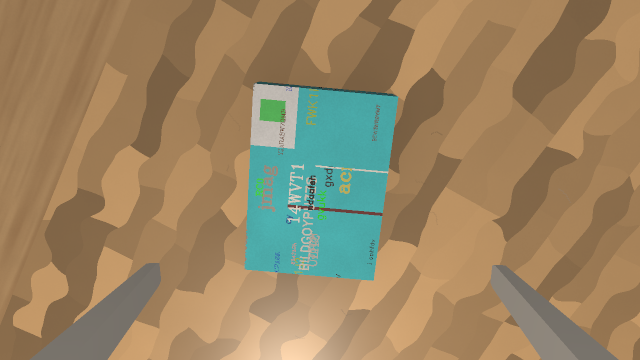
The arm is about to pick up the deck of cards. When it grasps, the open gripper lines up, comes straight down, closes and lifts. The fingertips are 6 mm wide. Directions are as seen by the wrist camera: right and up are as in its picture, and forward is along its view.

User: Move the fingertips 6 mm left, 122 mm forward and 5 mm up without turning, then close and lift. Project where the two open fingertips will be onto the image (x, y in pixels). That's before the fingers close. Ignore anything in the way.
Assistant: [236, 211] and [386, 212]

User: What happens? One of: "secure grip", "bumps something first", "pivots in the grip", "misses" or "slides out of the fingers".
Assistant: secure grip

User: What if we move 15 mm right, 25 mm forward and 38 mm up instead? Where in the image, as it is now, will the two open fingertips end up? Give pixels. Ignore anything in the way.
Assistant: [243, 120] and [509, 120]
